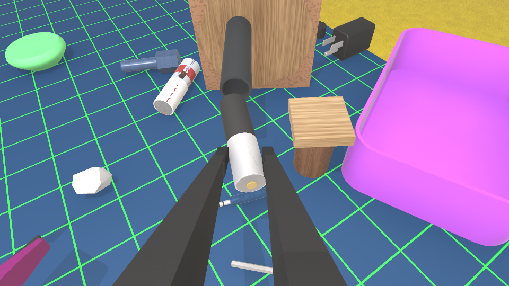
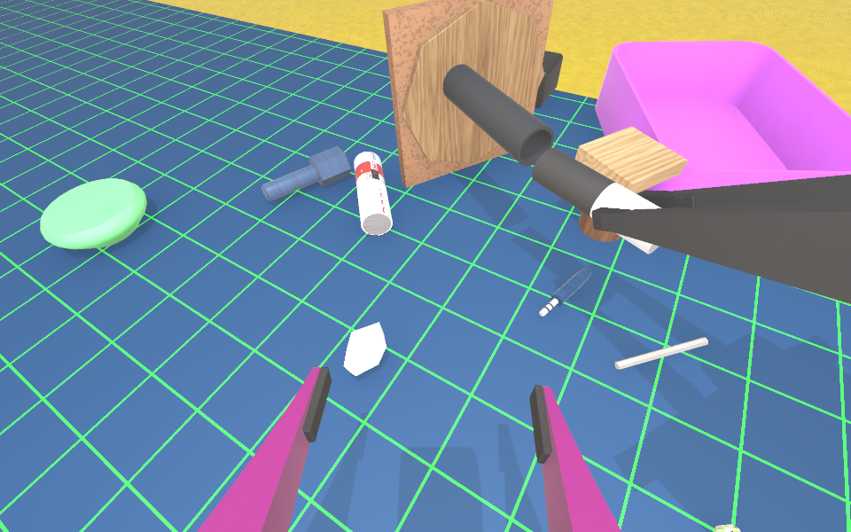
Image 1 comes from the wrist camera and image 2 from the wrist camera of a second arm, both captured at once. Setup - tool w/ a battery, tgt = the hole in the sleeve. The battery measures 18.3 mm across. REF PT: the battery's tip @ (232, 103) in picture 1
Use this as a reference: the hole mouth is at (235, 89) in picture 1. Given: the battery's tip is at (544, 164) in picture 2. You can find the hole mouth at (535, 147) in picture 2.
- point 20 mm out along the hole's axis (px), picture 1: (234, 109)
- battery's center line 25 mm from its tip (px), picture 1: (238, 130)
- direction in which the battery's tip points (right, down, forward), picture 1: [-0.21, -0.76, 0.62]
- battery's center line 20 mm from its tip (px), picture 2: (576, 183)
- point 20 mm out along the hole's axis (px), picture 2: (560, 167)
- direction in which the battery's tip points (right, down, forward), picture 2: [-0.61, -0.60, 0.52]
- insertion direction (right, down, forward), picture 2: [-0.44, -0.68, 0.59]
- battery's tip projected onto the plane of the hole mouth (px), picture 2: (531, 153)
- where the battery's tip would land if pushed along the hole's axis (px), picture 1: (233, 93)

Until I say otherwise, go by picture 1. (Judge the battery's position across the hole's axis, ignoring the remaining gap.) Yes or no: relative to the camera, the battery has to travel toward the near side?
Yes

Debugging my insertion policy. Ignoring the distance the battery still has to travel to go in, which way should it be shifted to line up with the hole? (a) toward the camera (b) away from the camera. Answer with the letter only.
a

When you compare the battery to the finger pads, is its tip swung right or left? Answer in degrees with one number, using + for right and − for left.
-11

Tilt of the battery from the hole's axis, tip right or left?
left
